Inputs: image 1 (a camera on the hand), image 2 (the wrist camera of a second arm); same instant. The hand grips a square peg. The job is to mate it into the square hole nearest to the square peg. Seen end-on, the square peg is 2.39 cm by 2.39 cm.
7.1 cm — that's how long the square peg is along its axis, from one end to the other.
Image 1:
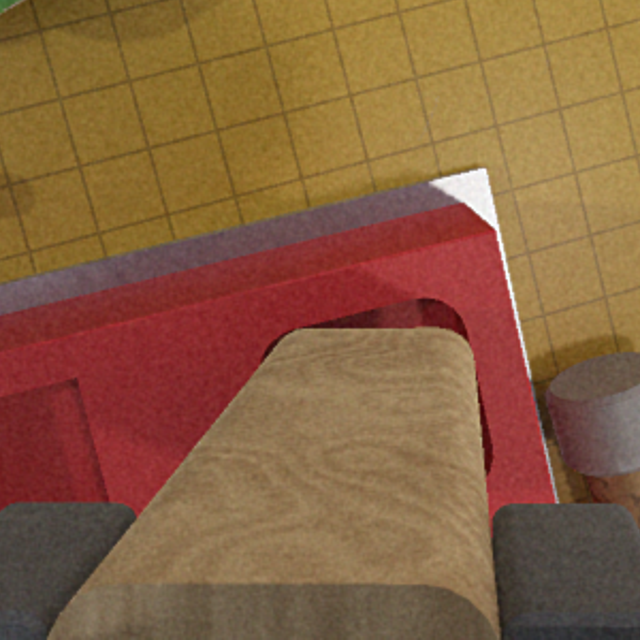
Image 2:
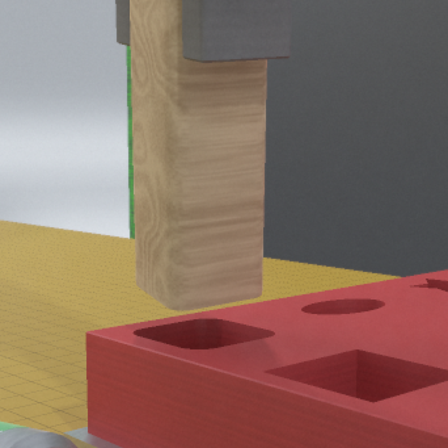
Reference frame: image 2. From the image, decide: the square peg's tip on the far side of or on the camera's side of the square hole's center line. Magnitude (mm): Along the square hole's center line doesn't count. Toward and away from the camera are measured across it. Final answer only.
camera's side, 2 mm

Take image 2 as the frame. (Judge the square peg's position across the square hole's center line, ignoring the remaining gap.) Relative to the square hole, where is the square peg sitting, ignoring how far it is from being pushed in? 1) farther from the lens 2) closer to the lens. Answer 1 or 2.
2

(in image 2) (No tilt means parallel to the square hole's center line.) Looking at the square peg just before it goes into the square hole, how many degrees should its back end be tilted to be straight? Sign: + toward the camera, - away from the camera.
-10°

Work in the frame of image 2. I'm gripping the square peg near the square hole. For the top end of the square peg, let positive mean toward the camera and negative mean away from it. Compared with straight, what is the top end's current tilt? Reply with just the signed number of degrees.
10

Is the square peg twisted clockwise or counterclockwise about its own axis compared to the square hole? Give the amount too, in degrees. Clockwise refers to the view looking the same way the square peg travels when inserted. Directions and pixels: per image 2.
clockwise, 13°

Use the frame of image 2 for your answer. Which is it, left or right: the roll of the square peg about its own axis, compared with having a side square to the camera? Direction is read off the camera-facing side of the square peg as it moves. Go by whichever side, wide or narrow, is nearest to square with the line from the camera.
right

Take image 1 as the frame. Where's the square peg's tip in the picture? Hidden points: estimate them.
(373, 429)

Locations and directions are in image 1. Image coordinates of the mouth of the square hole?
(377, 415)

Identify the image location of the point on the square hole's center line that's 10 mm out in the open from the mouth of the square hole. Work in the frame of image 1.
(385, 443)

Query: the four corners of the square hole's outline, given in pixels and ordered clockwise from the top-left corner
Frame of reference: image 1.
(248, 340), (457, 287), (502, 486), (298, 542)

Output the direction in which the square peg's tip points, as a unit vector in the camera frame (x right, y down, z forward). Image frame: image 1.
[0.02, 0.00, 1.00]

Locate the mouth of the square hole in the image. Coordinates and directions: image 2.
(203, 332)

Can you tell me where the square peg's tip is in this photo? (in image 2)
(198, 288)

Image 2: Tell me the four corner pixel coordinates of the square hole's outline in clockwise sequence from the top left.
(123, 331), (210, 316), (285, 333), (196, 352)

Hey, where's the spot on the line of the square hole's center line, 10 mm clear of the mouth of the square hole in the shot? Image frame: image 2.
(203, 291)

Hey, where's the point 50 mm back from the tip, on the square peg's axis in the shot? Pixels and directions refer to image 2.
(198, 69)

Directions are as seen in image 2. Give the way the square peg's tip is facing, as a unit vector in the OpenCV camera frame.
[-0.01, 0.95, 0.31]

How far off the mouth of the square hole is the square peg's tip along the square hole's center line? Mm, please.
11 mm

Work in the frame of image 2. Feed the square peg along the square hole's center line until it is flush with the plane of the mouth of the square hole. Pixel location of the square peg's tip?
(198, 335)

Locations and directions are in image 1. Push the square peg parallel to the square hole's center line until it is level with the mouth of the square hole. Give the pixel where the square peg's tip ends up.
(366, 399)
